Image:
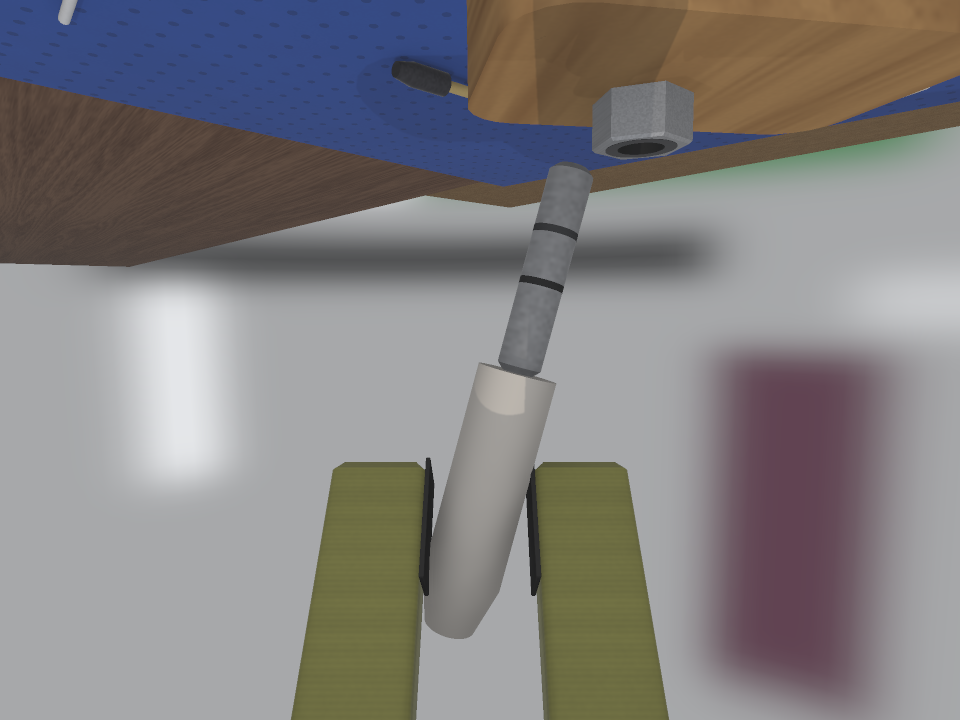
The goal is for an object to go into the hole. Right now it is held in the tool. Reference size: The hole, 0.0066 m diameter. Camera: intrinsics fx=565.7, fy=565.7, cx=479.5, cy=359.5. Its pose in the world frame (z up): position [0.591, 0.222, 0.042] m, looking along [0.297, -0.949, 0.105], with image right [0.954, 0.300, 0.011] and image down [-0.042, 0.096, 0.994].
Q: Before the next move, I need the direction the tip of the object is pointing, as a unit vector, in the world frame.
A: [0.28, 0.02, -0.96]
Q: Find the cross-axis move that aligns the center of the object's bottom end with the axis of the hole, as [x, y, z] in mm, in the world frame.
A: [9.8, 1.8, 0.0]
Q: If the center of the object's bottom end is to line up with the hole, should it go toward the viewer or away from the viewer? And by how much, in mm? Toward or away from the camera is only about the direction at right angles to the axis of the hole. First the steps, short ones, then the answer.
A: Tip at (572, 167), hole at (640, 148)
Gap along the axis ≈ 2.9 mm
Pushed straight in, it lands at (573, 147)
Its miss has a component of 6.2 px toward the viewer
Scale that way ≈ 1.83 px/mm
Offset = 6.2 / 1.83 = 3.4 mm
So: away, 3.4 mm
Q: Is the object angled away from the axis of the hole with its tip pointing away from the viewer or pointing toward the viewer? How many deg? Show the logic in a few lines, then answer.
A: If it were straight, the object would be seen about 78° from end-on
It's seen about 72° from end-on
Its tail end leans 78 - 72 = 6° toward the viewer, so its tip points away from the viewer
So: away, 6°
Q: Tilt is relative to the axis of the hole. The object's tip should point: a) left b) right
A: a
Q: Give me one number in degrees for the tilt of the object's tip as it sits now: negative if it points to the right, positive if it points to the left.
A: -14°
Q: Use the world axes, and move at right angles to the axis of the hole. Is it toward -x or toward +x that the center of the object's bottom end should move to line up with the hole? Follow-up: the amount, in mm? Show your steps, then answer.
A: Move to the right ≈ 9.4 mm, along [0.87, 0.50, 0.00]
Move away from the viewer ≈ 3.4 mm, along [0.50, -0.87, 0.00]
x: 9.4 × 0.87 + 3.4 × 0.5 = 9.9 mm
So: +x, 9.9 mm
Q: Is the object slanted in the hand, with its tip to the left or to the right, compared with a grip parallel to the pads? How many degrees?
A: right, 15°
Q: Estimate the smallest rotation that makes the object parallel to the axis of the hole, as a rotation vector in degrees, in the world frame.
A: [-1, 16, 0]
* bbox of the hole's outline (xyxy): [617, 142, 664, 154]
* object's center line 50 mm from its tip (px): (481, 506)
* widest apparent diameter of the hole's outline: 48 px
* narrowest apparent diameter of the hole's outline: 12 px
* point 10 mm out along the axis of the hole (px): (639, 220)
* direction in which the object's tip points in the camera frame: [0.26, -0.97, -0.04]
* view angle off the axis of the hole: 76°
